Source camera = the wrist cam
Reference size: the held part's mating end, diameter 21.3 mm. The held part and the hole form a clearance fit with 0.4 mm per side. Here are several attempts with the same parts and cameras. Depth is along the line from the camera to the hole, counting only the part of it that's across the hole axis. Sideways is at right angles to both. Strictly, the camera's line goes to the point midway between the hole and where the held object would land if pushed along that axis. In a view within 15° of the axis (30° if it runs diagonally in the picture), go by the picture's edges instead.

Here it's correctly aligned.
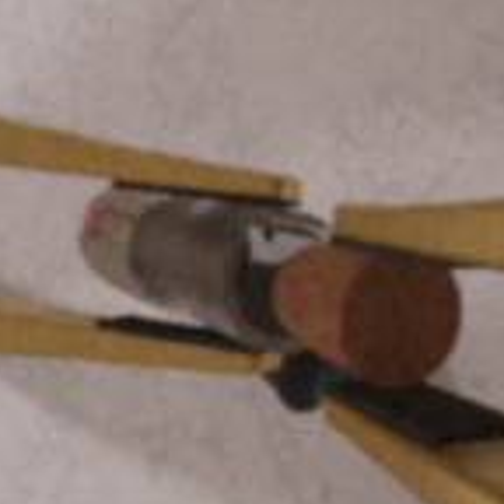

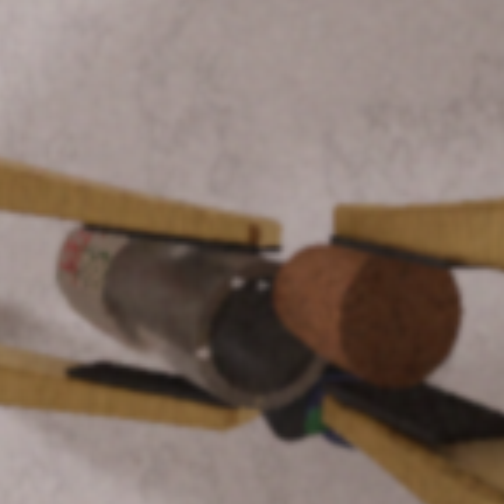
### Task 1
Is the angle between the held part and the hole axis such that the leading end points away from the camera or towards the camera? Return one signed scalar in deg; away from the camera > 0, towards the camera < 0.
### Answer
0.2

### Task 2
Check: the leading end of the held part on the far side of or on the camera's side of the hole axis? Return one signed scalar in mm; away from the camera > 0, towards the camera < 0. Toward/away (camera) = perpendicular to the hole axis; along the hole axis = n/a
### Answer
6
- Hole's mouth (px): [265, 335]
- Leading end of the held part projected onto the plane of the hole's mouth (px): [313, 290]

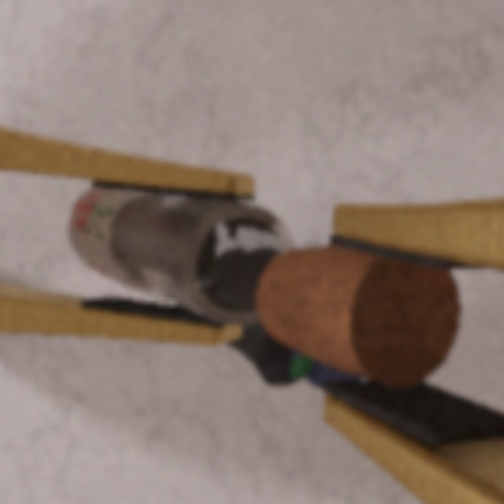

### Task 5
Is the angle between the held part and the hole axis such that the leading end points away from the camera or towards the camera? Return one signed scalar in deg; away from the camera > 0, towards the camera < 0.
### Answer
-7.6

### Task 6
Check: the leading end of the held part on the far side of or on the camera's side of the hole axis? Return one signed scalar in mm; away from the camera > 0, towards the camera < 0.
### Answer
-10
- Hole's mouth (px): [242, 265]
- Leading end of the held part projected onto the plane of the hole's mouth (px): [197, 263]

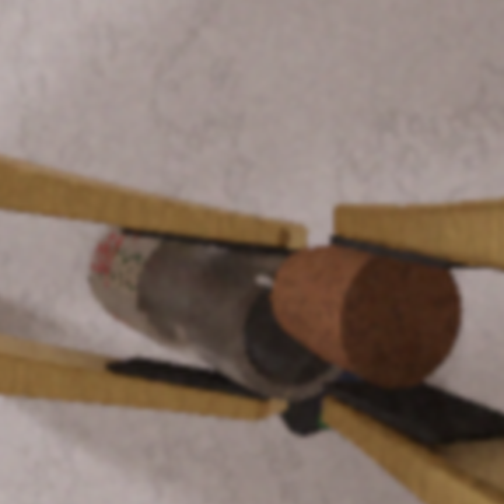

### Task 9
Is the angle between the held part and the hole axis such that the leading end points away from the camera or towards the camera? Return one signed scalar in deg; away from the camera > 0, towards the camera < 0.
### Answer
-0.2

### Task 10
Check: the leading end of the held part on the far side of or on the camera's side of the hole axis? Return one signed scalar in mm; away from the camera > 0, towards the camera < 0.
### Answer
-6
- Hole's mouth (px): [295, 331]
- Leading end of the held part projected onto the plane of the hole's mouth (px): [282, 283]

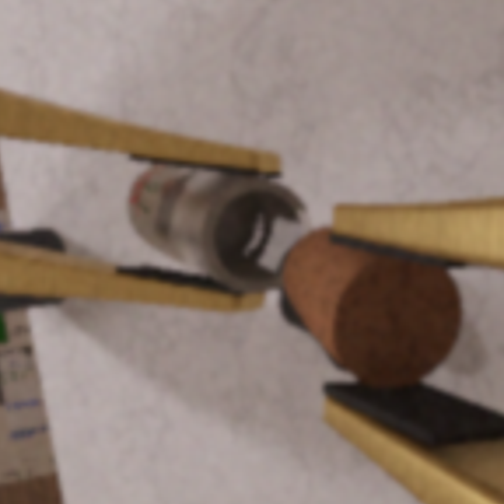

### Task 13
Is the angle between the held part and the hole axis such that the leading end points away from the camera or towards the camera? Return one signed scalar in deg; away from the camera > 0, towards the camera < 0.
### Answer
-4.7

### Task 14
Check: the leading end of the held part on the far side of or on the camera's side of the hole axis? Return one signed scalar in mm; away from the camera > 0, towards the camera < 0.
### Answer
-5
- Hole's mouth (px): [258, 236]
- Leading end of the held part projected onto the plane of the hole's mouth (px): [236, 234]

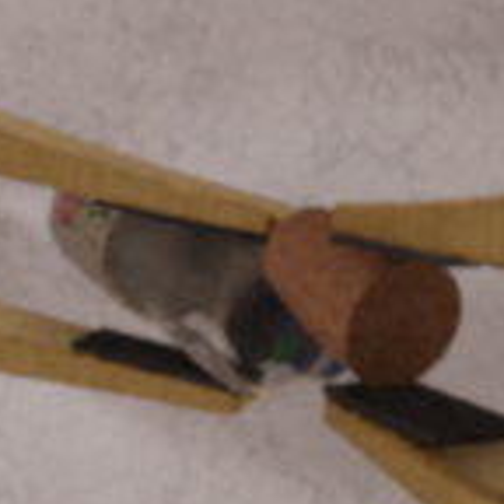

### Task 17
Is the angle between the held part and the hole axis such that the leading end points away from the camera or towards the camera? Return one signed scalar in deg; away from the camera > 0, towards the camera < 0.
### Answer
-6.9
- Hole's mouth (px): [278, 330]
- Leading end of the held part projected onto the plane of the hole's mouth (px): [301, 249]

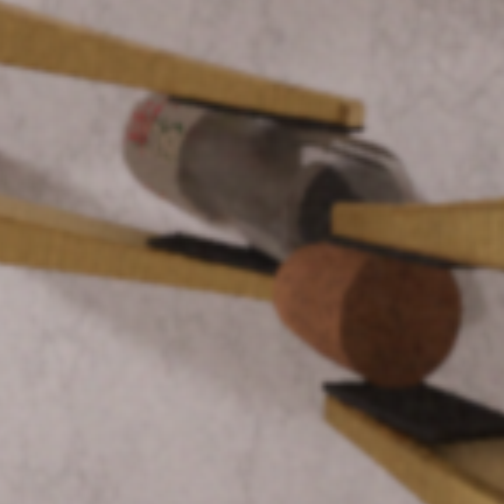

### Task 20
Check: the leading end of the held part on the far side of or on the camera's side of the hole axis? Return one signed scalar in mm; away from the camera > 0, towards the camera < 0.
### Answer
-1
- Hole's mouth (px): [352, 214]
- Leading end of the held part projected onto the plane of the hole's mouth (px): [310, 287]

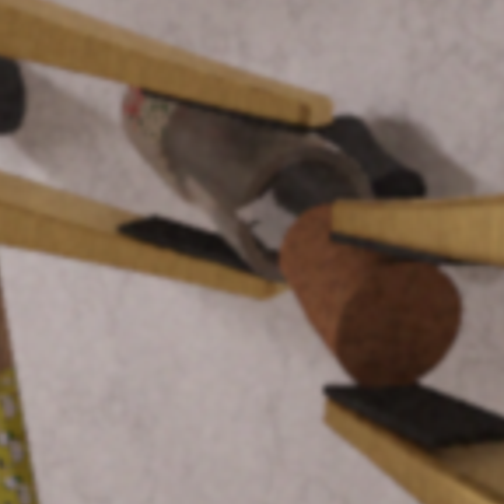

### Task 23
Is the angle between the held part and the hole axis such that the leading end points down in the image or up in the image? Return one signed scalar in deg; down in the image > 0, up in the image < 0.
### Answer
-5.3

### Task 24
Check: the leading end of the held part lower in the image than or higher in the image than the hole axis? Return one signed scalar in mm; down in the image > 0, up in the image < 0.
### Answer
3
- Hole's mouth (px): [306, 216]
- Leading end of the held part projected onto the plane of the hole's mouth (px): [304, 232]
